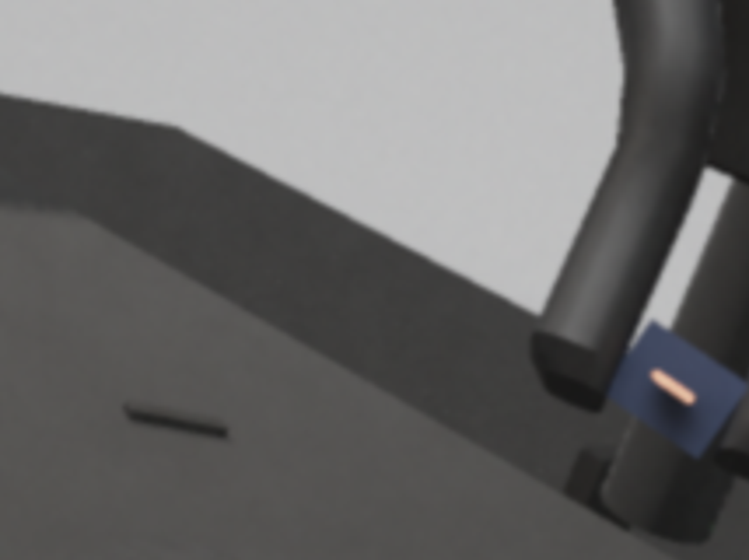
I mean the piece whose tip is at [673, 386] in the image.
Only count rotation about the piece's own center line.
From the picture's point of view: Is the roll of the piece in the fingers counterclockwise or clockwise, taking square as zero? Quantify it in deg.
11° clockwise
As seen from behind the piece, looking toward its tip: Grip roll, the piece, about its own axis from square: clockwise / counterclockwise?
Counterclockwise
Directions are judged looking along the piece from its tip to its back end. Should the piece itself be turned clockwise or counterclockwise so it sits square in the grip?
Counterclockwise
